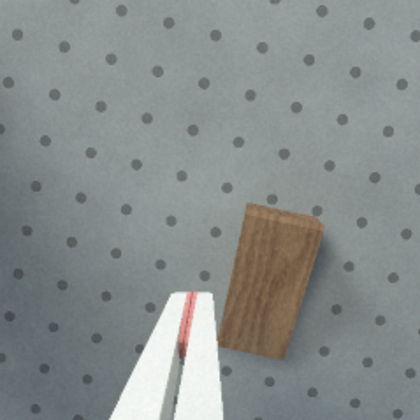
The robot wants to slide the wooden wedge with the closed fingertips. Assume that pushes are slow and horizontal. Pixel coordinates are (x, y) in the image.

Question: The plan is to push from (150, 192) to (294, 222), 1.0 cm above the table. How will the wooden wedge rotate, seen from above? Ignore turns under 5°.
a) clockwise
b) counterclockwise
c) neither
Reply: a
